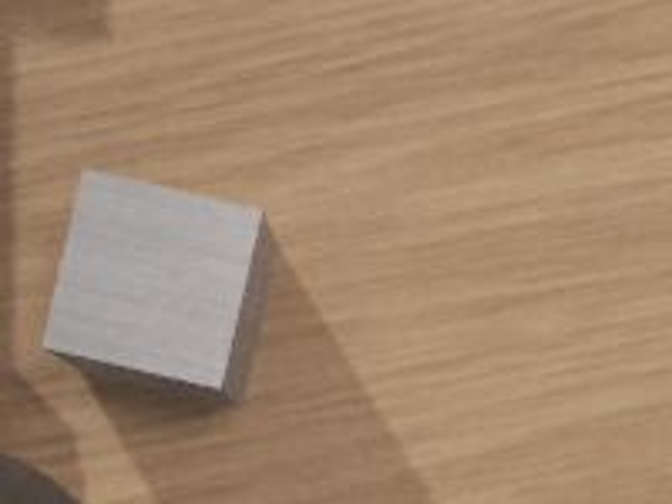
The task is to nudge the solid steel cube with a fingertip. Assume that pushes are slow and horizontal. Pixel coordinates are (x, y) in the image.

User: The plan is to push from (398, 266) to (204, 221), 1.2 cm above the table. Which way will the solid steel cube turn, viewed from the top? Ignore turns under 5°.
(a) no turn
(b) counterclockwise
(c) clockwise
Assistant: b
